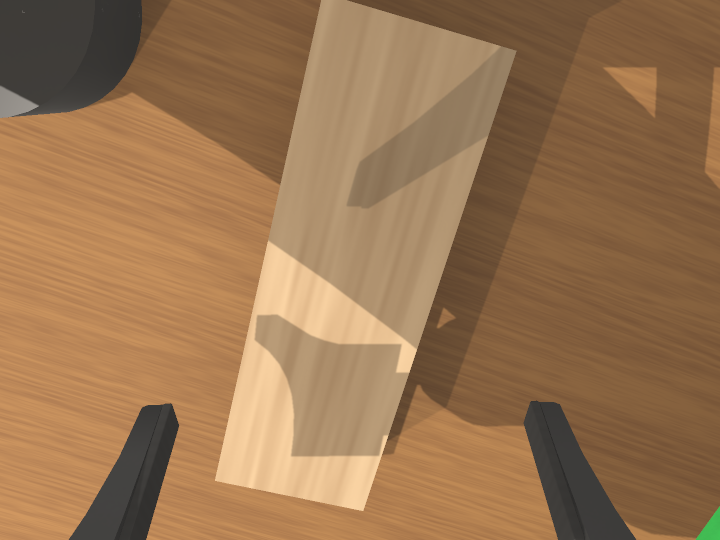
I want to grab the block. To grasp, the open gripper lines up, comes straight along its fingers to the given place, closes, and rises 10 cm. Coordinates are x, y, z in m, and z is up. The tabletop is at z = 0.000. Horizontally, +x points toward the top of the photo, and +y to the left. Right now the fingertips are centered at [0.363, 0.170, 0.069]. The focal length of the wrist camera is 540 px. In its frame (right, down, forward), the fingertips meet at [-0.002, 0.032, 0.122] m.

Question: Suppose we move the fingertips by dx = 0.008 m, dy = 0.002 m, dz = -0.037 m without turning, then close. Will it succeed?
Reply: No

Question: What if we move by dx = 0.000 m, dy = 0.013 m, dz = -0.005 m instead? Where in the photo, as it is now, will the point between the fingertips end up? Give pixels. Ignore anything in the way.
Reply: [296, 401]

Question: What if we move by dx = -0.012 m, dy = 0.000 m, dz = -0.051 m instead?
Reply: [352, 356]

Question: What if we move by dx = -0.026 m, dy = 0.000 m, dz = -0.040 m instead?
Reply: [352, 411]
